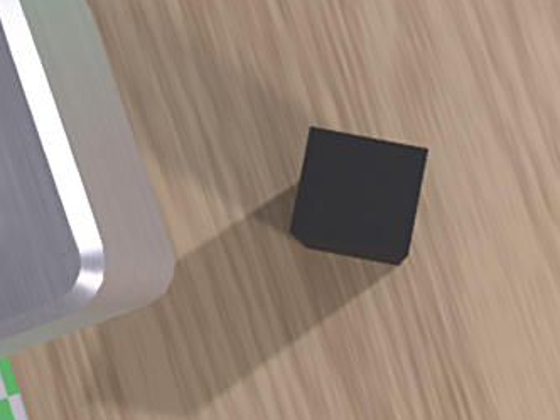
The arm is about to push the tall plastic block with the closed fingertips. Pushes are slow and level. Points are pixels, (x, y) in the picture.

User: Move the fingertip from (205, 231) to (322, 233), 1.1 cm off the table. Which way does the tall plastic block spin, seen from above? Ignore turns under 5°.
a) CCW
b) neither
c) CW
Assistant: a

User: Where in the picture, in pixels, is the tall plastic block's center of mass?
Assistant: (359, 204)

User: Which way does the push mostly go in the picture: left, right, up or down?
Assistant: right
